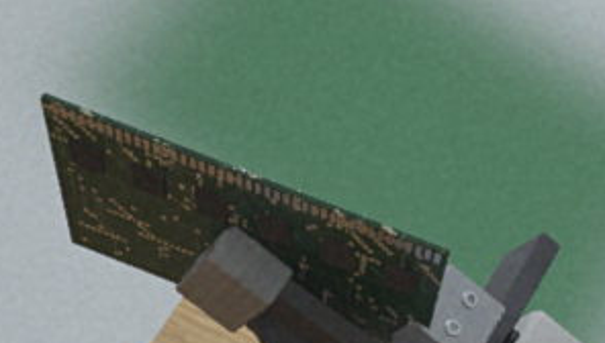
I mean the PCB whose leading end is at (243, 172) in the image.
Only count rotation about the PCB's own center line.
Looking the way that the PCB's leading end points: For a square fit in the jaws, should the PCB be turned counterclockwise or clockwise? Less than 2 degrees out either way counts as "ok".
counterclockwise

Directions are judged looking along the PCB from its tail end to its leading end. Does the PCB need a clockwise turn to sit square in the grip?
no

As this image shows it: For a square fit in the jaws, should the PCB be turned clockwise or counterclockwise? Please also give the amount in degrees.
8 degrees clockwise

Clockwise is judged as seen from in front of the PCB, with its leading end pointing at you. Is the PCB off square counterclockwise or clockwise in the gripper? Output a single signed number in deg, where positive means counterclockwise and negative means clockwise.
8
